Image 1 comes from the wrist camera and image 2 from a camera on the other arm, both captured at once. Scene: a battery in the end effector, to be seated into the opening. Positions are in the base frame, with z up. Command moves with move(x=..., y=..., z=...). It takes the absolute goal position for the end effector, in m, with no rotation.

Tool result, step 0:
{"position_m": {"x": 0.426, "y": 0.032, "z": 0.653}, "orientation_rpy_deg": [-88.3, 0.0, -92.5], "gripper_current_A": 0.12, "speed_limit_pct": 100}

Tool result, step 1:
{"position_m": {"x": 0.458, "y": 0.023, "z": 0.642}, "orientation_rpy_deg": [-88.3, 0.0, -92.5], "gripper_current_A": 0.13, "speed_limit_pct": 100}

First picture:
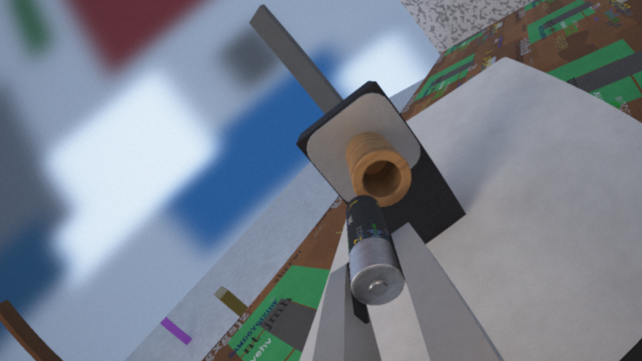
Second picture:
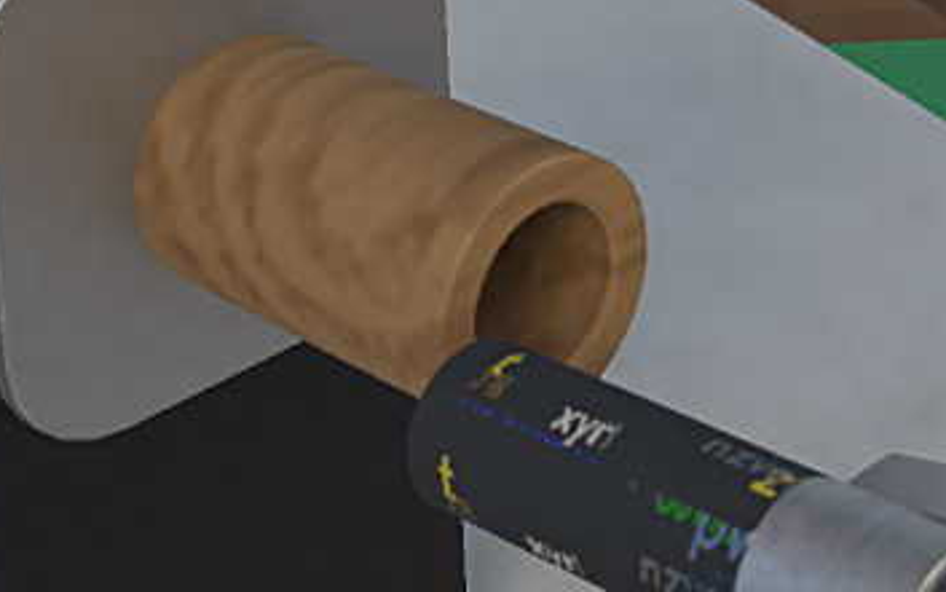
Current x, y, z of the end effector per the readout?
{"x": 0.458, "y": 0.023, "z": 0.642}
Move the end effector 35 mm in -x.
move(x=0.423, y=0.023, z=0.642)
